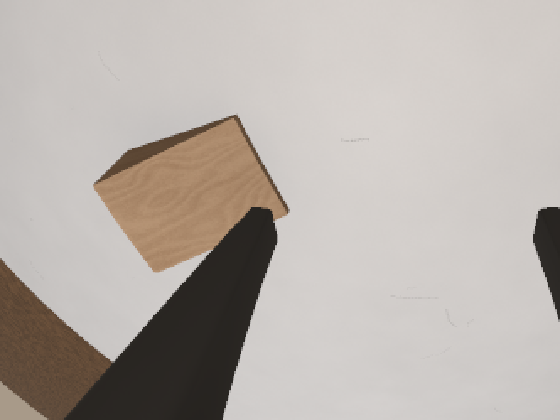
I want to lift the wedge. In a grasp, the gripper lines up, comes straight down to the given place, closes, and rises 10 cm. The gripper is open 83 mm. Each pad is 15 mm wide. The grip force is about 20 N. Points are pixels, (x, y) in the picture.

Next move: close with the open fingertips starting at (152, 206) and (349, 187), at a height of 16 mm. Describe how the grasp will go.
A finger hits the wedge on the way in.
